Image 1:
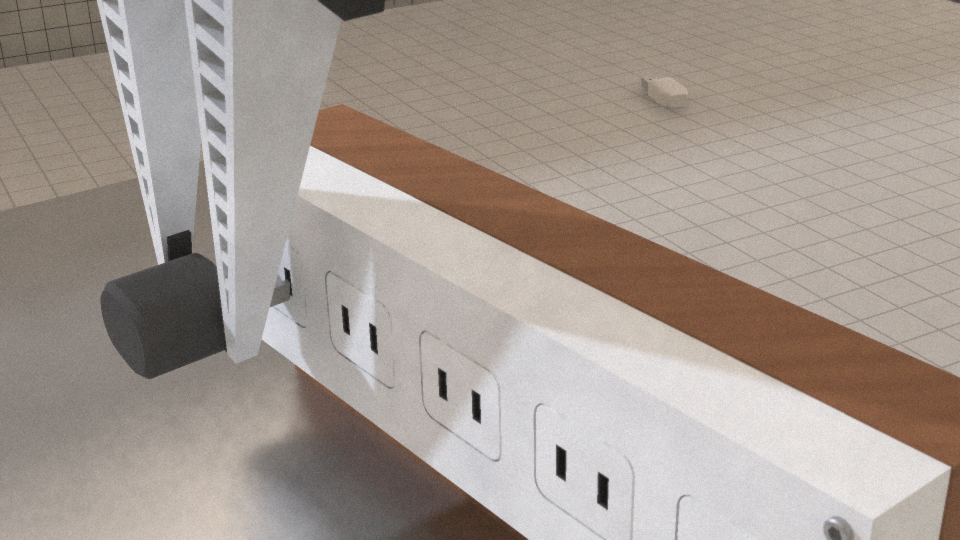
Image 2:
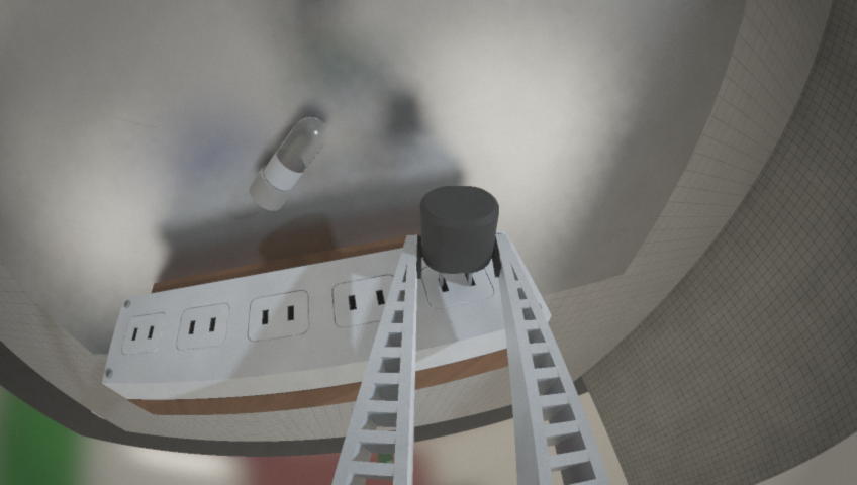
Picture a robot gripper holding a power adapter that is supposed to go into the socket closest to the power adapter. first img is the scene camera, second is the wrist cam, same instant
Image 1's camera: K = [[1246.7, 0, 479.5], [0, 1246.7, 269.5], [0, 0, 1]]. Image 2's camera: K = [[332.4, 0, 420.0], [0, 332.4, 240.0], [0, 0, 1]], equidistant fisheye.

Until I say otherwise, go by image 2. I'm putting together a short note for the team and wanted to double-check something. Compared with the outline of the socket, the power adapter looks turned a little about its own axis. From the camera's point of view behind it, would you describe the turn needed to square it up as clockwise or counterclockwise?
Counterclockwise
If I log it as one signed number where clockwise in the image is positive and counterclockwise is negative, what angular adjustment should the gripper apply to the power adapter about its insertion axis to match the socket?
-14°
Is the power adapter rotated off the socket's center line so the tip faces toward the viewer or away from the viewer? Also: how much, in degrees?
Toward, 1°
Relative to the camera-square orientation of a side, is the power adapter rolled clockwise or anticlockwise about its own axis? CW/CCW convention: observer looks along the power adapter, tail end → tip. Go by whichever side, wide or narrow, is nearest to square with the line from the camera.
Anticlockwise
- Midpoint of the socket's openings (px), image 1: (276, 274)
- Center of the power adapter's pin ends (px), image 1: (277, 276)
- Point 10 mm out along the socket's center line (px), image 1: (244, 284)
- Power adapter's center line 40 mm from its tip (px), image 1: (144, 324)
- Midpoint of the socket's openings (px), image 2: (456, 281)
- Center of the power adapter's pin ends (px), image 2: (454, 281)
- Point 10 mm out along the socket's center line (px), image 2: (458, 268)
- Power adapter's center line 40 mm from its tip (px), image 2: (459, 214)
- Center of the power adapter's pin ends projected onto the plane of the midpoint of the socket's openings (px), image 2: (454, 281)
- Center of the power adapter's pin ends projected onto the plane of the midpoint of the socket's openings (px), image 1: (278, 276)
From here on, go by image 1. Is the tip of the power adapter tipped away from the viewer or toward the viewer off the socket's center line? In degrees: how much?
0°
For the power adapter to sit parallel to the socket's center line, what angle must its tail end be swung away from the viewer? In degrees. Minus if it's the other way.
0
